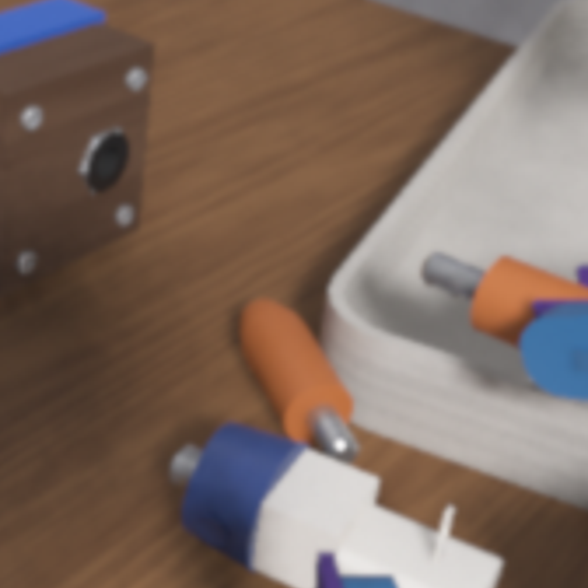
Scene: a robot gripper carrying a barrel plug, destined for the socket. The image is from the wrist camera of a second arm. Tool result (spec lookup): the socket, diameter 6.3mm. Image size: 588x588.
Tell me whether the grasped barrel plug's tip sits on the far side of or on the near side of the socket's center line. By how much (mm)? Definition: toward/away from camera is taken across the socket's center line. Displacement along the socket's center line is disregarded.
near side, 6.4 mm
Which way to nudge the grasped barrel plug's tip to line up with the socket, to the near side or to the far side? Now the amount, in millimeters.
far side, 6.4 mm
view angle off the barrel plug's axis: 67.8°
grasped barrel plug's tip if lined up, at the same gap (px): (423, 309)
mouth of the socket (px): (107, 162)
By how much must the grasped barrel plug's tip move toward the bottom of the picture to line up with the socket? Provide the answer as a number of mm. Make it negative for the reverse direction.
6.5
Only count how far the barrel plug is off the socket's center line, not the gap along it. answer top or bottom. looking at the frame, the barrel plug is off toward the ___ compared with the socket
top
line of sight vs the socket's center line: 54.2°
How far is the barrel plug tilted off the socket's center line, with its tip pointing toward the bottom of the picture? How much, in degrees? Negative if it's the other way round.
1.3
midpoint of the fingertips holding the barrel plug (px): (562, 321)
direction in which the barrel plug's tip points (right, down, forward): [-0.75, -0.35, 0.56]
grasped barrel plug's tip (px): (427, 266)
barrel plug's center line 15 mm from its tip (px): (516, 303)
